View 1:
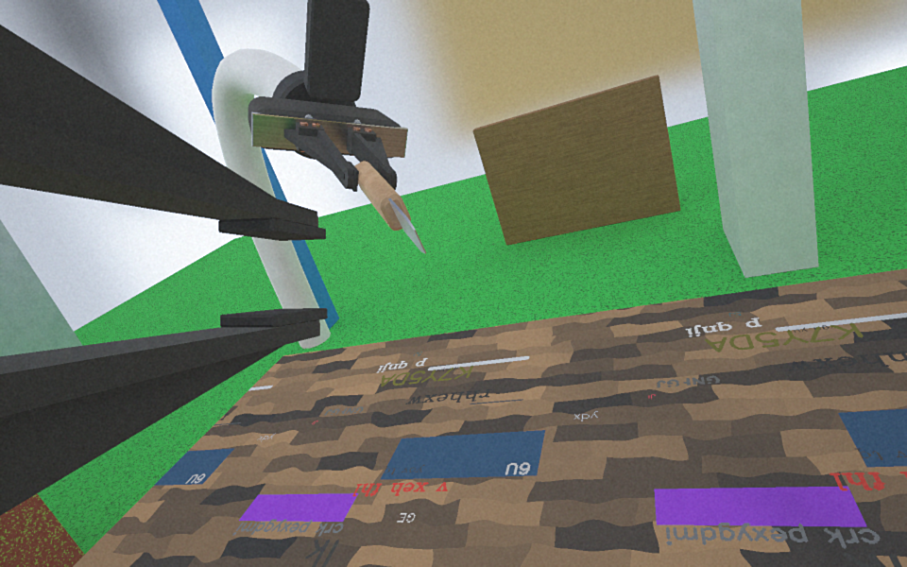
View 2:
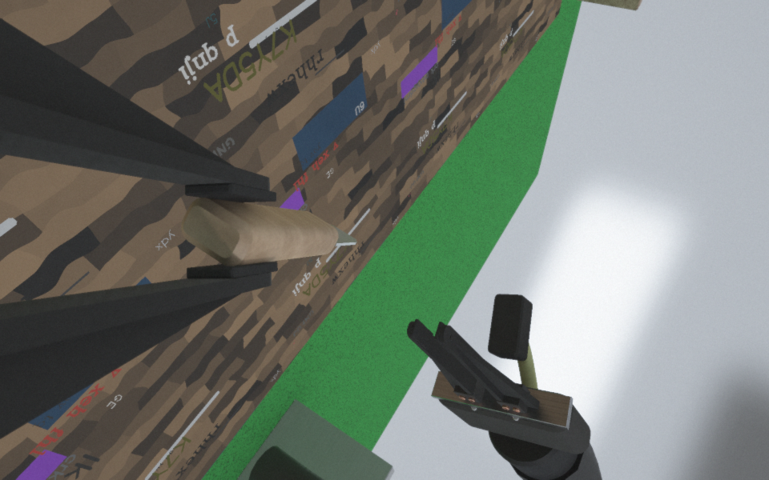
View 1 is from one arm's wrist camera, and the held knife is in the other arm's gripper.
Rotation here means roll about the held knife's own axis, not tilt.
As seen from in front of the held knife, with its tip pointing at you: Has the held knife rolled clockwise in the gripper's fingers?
No

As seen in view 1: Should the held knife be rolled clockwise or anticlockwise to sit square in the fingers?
Clockwise

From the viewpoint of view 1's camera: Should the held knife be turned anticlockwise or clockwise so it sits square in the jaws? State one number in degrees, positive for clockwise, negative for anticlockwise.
31.4

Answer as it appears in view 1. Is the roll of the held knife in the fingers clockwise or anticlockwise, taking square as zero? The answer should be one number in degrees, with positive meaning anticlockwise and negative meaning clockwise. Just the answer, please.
31.4
